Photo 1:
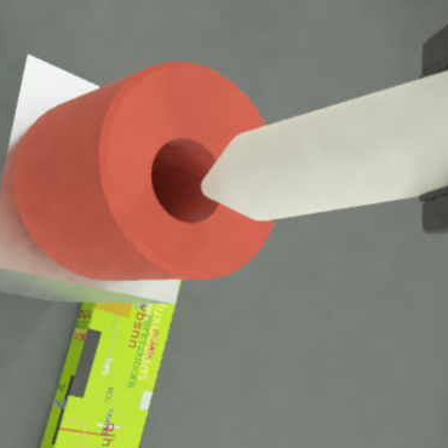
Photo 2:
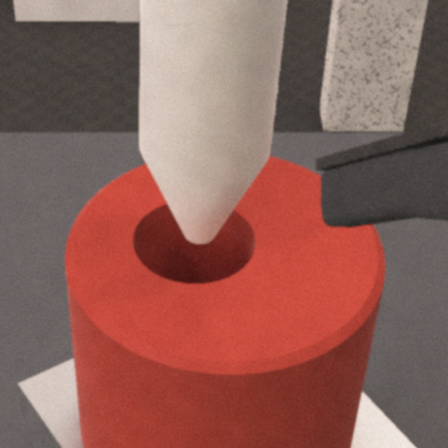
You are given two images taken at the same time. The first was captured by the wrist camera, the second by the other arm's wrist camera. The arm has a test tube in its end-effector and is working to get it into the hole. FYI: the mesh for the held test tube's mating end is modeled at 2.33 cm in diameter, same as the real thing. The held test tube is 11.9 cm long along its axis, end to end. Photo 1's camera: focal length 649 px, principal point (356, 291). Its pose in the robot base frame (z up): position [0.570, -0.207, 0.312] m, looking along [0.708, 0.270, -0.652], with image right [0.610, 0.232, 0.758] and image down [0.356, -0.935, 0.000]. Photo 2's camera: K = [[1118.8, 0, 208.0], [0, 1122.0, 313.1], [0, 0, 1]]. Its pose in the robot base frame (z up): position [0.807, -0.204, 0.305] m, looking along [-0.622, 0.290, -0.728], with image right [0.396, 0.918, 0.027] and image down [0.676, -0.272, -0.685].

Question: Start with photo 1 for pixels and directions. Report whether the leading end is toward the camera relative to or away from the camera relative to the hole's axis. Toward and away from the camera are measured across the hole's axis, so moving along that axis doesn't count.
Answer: Away
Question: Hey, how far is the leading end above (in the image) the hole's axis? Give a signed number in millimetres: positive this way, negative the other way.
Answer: -3
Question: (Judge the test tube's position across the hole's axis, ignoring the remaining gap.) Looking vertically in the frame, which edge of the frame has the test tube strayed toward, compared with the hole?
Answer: The bottom edge
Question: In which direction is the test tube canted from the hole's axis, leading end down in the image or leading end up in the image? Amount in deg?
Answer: Down, 2°
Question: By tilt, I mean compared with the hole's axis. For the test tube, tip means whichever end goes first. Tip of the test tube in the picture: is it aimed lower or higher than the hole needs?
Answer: lower
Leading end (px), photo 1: (209, 187)
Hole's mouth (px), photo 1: (188, 180)
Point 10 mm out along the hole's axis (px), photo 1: (210, 176)
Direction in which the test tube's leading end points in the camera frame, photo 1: [-0.76, 0.04, 0.65]
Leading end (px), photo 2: (199, 233)
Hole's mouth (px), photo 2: (194, 240)
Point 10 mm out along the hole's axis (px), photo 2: (195, 201)
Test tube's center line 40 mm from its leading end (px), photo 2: (210, 49)
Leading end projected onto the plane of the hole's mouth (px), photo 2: (198, 254)
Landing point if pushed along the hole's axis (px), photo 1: (198, 189)
